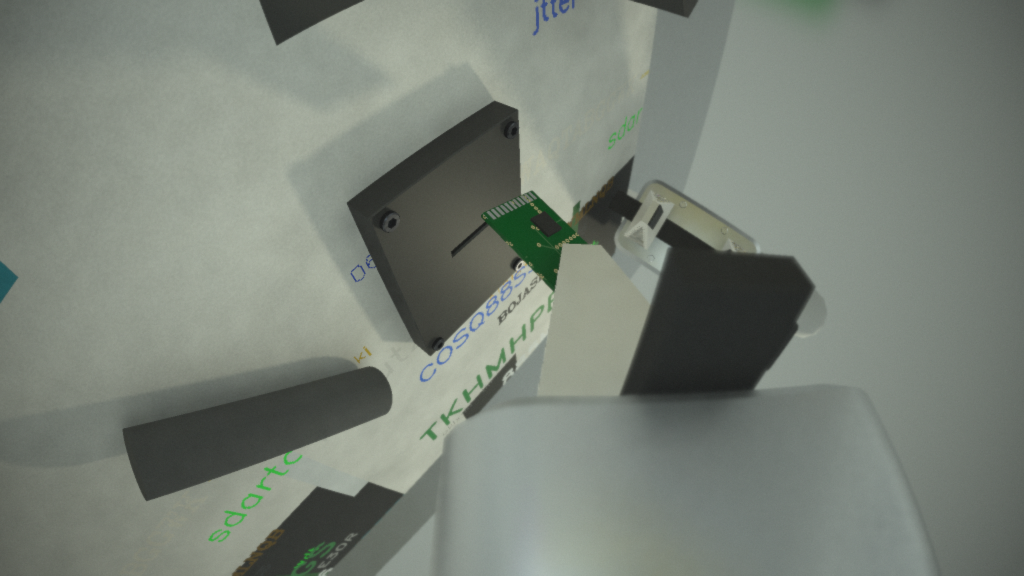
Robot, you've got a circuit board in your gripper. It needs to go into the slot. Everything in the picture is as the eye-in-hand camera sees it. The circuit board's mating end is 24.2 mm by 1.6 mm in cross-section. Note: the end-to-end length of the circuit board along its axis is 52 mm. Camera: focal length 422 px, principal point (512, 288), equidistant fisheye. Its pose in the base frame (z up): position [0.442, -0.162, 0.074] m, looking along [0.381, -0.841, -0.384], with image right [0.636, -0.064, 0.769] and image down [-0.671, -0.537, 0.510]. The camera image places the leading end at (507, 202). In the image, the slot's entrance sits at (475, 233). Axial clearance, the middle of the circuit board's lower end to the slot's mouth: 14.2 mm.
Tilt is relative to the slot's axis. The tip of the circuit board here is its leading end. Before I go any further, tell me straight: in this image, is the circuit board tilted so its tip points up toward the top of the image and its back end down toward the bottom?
Yes

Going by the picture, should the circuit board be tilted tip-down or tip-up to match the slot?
tip-down

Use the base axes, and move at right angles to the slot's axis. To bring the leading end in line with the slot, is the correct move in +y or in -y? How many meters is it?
-y, 0.022 m

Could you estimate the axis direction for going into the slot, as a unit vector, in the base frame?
[0.00, 0.00, -1.00]

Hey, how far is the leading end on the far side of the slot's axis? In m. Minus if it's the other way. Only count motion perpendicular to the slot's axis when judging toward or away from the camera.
-0.016

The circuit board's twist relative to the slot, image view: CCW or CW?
CW

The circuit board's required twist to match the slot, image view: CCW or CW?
CCW

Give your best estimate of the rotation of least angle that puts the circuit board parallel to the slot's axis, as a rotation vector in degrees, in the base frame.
[-14, 8, 0]

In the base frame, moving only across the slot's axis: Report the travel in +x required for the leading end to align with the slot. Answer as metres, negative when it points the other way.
-0.005

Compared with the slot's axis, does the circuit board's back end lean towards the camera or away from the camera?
away

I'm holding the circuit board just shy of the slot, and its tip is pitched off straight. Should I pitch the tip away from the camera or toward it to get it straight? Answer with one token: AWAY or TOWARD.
AWAY

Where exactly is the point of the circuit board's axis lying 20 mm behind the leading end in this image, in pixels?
(549, 243)

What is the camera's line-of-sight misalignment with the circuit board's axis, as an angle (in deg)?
68.1 degrees

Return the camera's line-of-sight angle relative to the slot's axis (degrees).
59.2 degrees

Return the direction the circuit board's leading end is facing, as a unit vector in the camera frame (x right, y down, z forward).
[-0.67, -0.71, 0.23]

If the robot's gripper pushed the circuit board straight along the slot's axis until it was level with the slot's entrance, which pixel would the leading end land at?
(476, 185)
